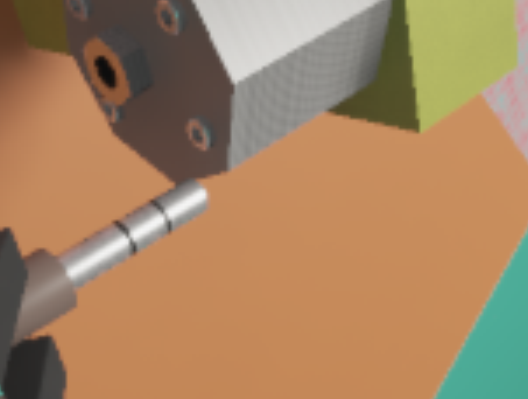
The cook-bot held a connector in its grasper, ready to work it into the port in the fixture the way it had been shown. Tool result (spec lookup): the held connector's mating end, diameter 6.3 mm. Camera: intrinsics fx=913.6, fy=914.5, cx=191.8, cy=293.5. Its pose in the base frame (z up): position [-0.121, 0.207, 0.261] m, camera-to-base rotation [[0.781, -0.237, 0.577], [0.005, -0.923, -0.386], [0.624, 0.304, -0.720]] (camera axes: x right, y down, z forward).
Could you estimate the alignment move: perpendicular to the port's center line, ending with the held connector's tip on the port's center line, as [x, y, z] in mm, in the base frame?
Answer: [-5.5, 16.8, -23.4]
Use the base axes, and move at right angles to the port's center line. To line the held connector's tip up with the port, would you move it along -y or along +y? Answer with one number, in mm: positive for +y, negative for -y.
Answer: 16.8
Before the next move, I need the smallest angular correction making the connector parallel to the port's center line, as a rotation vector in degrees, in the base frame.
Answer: [0, 0, 1]
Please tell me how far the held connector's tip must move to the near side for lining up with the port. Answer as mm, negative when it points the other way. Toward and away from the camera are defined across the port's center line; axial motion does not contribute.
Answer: -13.2
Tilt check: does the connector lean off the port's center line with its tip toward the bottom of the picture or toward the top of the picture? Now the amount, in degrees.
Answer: Down, 1°
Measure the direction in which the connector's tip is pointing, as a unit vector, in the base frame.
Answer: [0.96, 0.29, 0.00]
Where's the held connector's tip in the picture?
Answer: [199, 193]
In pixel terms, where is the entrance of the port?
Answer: [106, 72]
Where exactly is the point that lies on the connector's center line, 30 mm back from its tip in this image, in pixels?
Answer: [56, 278]
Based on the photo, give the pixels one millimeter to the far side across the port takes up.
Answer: 2.6
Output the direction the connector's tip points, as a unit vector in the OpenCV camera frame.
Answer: [0.75, -0.49, 0.44]
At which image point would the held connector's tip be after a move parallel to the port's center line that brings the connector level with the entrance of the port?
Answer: [211, 185]
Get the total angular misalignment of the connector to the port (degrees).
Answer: 1°
